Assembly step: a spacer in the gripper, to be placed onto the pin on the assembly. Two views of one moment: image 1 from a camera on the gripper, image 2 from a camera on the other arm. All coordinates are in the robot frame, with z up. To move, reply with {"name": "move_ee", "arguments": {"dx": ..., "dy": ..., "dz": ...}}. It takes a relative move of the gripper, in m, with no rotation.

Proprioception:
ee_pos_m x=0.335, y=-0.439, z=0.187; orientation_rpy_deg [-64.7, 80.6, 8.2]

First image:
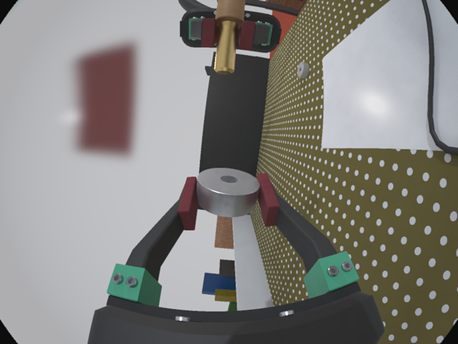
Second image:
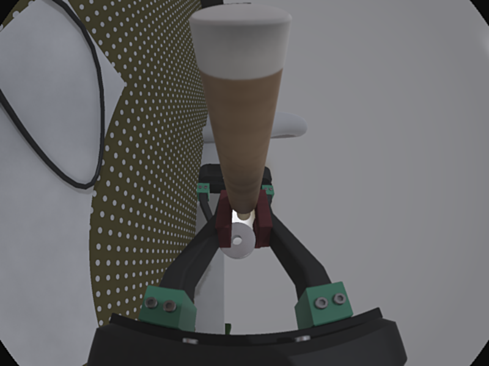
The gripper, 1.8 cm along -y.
{"name": "move_ee", "arguments": {"dx": 0.000, "dy": -0.018, "dz": 0.000}}
